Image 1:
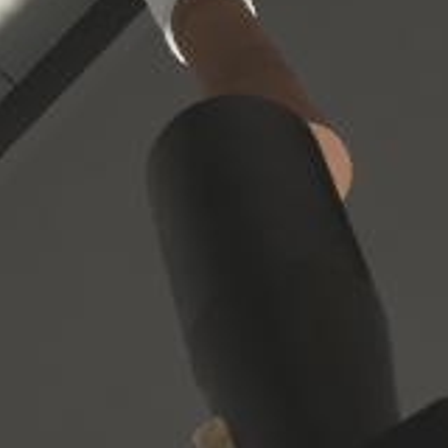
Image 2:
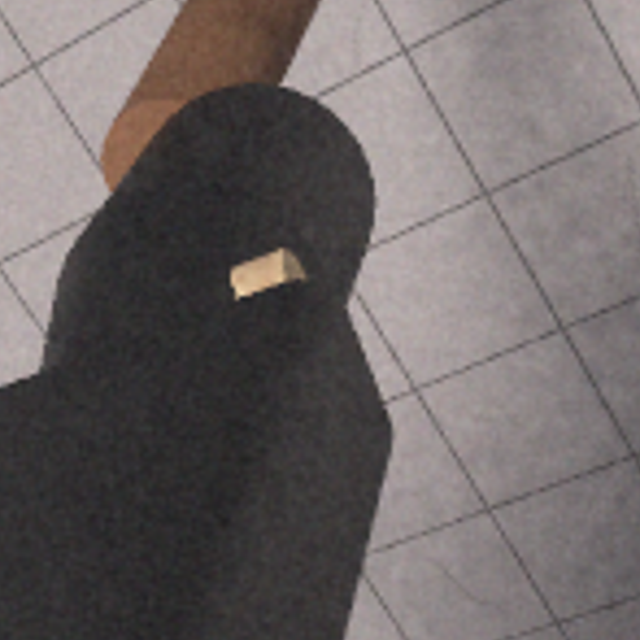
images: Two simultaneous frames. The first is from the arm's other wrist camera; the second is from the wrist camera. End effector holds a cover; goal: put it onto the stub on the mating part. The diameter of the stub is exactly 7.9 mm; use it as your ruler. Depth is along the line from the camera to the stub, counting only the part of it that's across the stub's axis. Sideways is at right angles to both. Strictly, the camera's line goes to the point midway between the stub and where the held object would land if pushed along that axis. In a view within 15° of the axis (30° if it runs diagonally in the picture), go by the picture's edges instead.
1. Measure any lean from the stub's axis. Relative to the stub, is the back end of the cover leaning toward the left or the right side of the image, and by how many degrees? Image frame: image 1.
Toward the left side, 6 degrees

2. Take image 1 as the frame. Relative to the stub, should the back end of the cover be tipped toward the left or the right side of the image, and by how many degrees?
Toward the right side, 6 degrees

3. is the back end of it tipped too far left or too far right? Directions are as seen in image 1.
left

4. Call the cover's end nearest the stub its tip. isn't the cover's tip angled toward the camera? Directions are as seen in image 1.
yes

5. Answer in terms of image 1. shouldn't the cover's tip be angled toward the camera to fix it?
no

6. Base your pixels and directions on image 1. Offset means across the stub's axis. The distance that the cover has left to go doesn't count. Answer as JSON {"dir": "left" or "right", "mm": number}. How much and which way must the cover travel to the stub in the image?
{"dir": "right", "mm": 5}

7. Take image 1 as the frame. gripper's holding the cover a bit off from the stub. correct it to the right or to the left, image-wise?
to the right

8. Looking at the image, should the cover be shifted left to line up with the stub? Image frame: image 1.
No

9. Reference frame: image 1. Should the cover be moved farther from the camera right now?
Yes

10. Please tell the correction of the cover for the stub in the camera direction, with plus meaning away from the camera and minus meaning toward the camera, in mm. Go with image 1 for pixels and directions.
+3 mm

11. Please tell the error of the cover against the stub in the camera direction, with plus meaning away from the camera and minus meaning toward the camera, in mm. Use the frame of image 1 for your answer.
-3 mm
